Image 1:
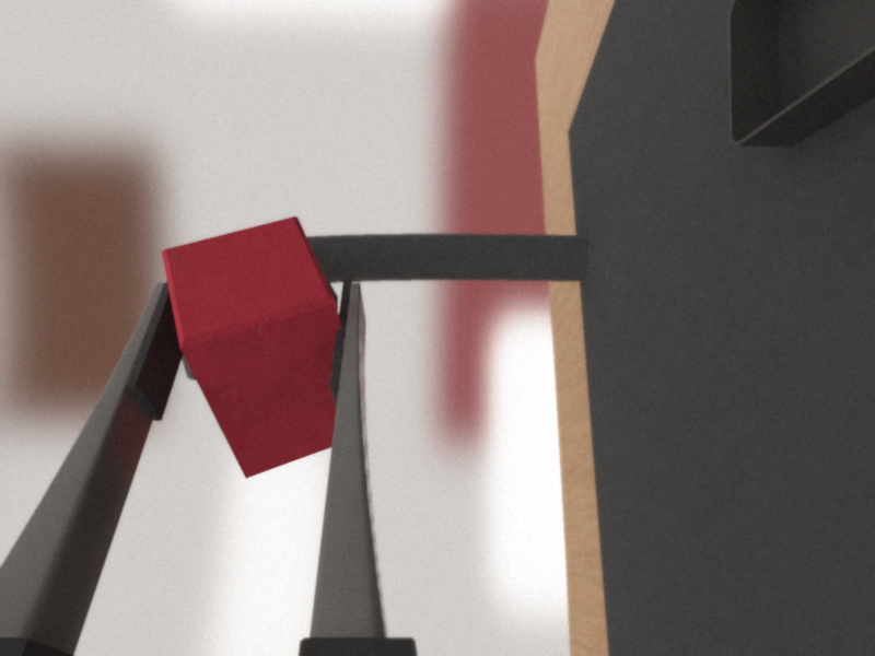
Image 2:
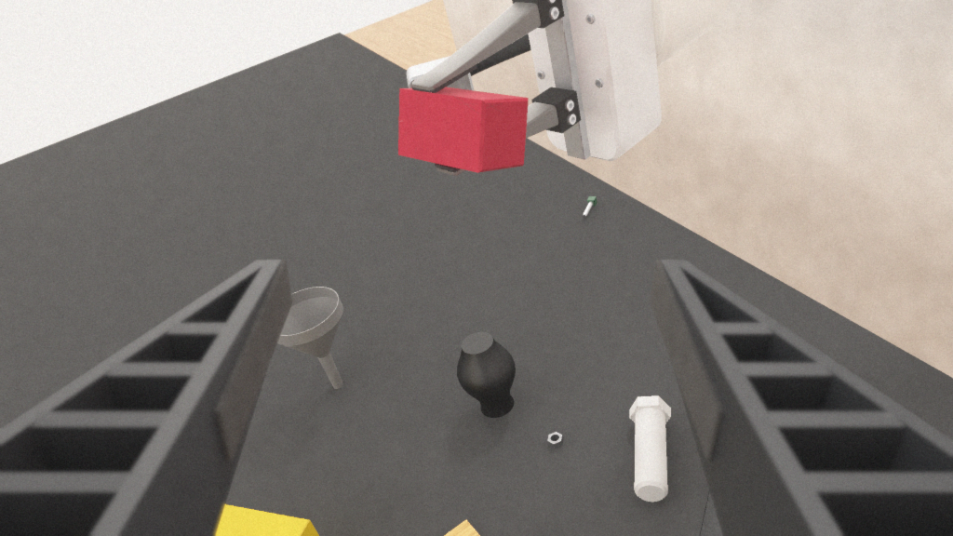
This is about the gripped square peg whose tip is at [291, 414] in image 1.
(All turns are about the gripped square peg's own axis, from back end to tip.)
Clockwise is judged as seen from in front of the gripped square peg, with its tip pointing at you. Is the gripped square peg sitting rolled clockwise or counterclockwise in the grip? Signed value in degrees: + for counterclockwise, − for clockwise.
-24
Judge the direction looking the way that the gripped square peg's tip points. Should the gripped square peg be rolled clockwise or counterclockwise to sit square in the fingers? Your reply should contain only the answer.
clockwise
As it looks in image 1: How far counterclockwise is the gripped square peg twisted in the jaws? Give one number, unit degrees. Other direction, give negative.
24
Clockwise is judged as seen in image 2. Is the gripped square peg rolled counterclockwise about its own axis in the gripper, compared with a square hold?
no
